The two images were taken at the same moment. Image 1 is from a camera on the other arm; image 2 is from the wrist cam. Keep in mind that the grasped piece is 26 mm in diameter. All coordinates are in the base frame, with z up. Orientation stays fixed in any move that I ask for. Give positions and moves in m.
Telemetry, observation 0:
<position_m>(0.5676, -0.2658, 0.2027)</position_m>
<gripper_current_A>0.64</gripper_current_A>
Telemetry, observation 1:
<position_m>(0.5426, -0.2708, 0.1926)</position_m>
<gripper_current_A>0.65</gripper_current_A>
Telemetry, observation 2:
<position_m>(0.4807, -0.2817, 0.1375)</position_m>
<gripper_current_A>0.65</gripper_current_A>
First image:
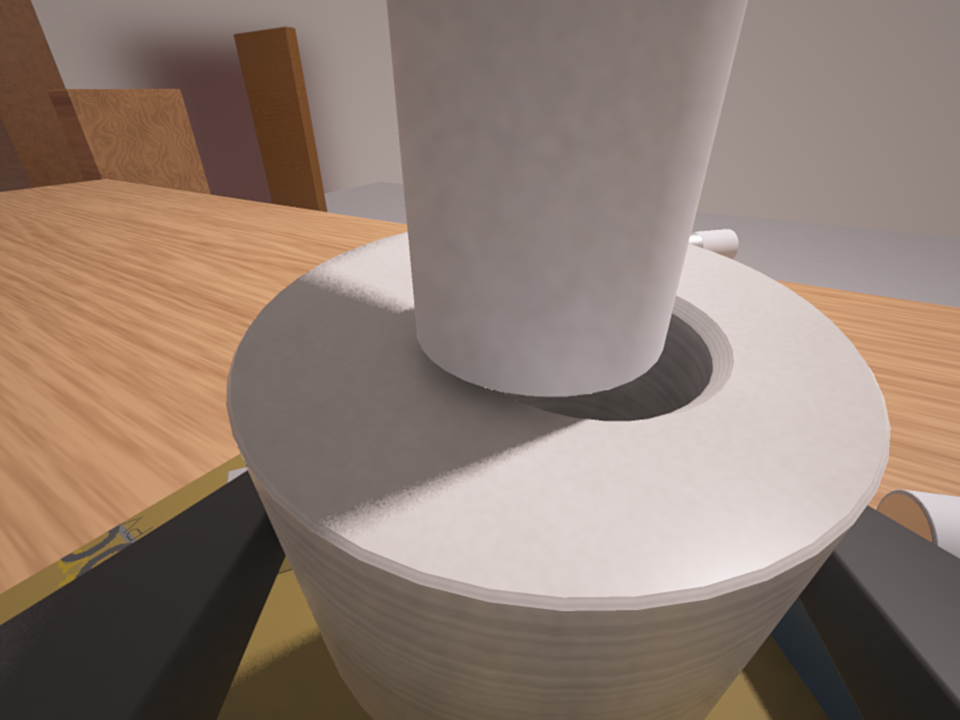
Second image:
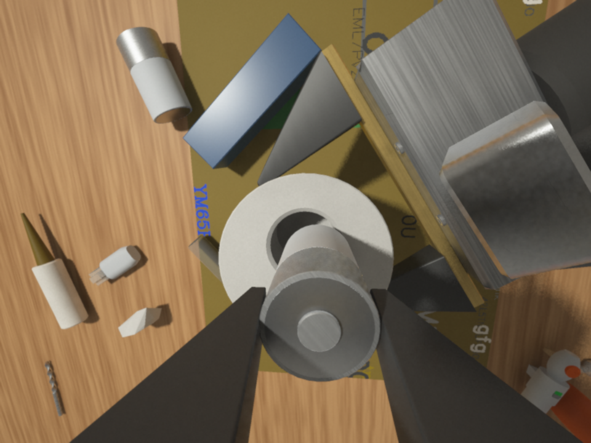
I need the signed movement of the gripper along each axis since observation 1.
(-0.0619, -0.0109, -0.0551)
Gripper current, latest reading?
0.65 A
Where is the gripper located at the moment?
(0.4807, -0.2817, 0.1375)
